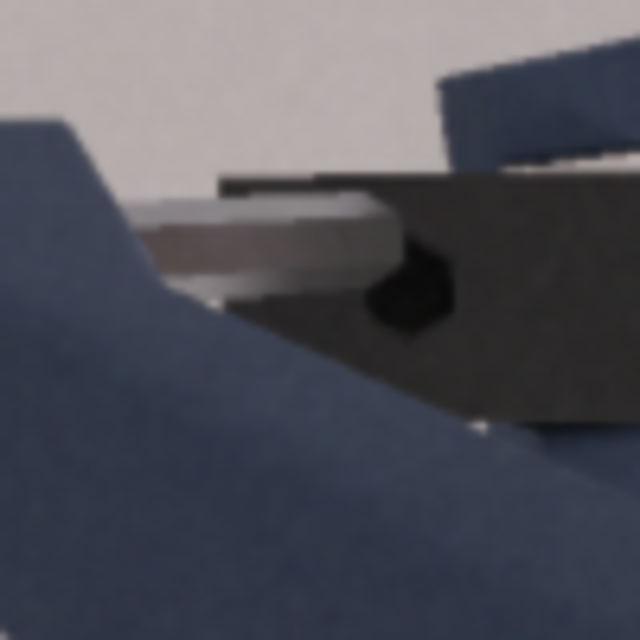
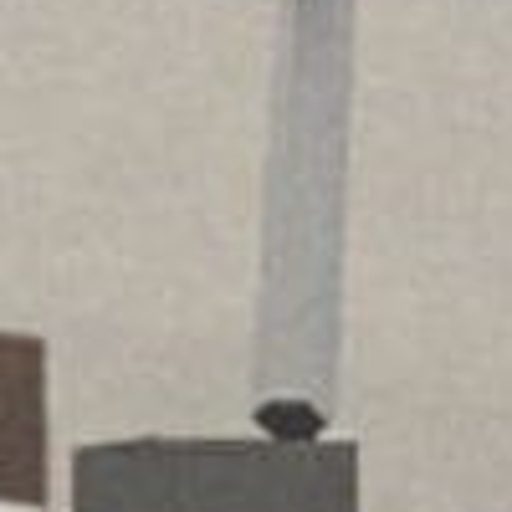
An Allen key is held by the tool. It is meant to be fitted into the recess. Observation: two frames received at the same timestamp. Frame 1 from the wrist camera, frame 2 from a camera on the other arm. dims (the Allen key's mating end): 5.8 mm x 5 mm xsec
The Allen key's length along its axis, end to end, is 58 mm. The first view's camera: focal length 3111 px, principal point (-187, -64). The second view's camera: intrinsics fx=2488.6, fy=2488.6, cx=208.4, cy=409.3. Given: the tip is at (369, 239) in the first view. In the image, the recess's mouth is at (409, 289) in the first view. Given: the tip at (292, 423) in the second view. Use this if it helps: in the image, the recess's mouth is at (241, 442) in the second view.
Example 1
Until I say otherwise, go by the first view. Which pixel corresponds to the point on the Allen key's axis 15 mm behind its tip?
(235, 247)
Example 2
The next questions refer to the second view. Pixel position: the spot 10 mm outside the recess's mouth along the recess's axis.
(244, 289)
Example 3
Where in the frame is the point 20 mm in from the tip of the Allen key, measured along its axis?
(306, 176)
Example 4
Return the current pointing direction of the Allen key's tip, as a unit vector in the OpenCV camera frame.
[-0.07, 0.86, -0.50]
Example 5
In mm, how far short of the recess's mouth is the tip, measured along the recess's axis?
1.3 mm
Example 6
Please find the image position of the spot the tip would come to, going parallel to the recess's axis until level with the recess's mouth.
(291, 443)
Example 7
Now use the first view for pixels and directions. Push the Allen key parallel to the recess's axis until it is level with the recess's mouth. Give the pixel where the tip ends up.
(369, 239)
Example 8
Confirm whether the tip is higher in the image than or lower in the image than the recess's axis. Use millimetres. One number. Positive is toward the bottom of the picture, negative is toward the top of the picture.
-3.1
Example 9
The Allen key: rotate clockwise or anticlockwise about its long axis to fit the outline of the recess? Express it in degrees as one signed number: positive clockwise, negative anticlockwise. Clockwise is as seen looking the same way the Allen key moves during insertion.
3
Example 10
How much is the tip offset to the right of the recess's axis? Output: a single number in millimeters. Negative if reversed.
-2.4
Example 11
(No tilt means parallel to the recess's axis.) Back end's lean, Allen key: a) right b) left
b
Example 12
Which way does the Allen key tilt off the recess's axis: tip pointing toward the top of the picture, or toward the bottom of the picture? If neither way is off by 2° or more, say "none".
none
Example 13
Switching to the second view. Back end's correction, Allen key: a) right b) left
b
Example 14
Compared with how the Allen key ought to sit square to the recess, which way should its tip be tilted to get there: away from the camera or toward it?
Away from the camera
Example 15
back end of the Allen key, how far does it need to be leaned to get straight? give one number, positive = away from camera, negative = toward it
-31°
